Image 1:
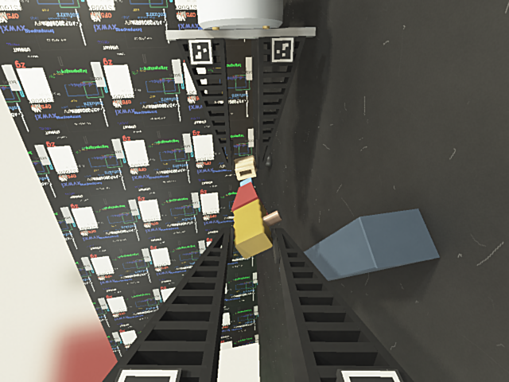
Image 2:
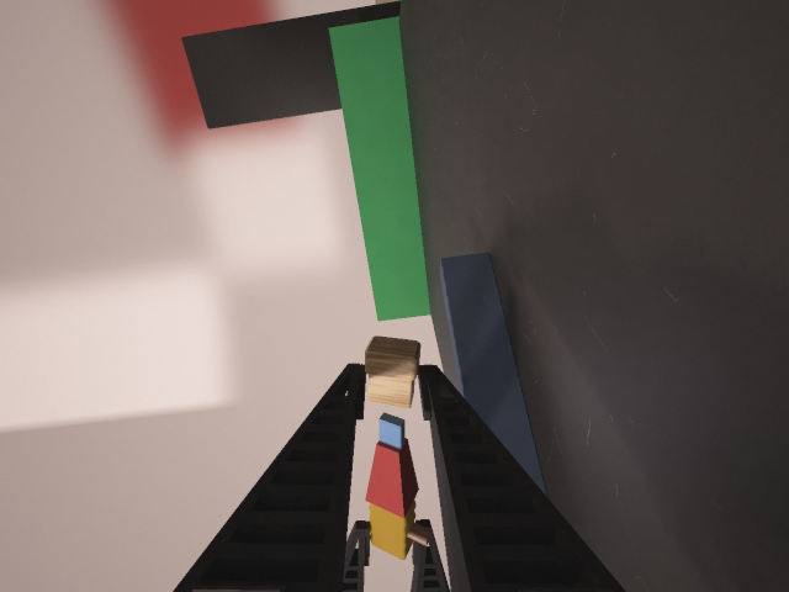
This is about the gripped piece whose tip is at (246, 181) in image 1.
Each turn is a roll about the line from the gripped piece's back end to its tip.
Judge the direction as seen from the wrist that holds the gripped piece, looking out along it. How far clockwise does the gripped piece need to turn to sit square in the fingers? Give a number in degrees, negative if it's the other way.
30
